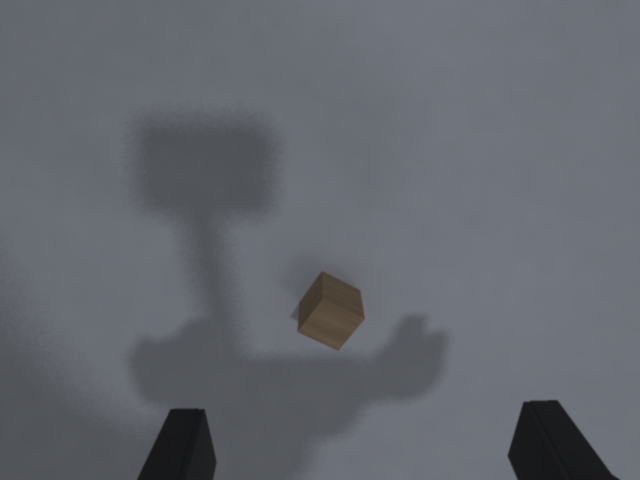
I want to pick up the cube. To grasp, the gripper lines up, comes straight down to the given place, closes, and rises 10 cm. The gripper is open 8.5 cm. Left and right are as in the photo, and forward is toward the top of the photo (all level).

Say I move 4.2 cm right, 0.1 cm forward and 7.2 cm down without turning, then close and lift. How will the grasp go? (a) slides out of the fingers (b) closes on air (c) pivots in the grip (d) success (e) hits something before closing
e
